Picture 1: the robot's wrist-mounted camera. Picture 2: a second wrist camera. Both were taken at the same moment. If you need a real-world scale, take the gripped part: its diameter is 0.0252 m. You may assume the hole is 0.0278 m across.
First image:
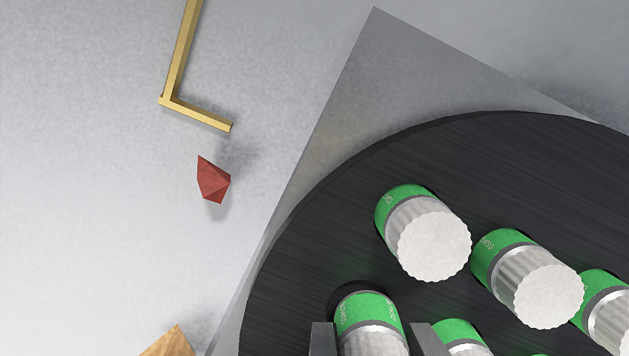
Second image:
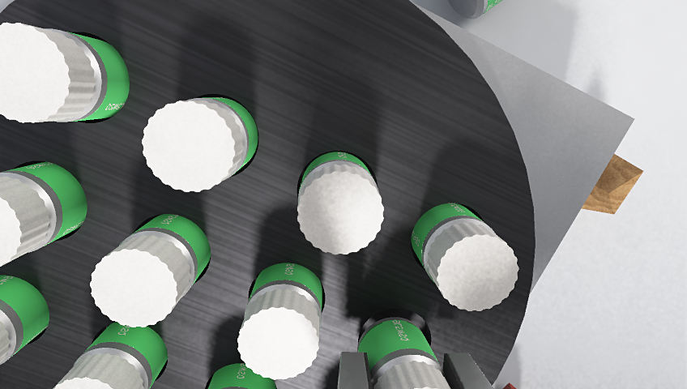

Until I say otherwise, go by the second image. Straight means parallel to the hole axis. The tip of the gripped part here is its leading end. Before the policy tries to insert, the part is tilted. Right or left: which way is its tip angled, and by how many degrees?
Left, 4 degrees
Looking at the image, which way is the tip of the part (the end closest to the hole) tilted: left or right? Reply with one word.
left
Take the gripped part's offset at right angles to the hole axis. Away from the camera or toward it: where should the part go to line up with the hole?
Away from it
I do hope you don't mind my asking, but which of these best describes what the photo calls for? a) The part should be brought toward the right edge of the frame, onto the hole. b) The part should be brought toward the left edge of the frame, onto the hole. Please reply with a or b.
a
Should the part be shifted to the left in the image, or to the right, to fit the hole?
It should be shifted to the right.
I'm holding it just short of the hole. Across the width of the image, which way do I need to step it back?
To the right.
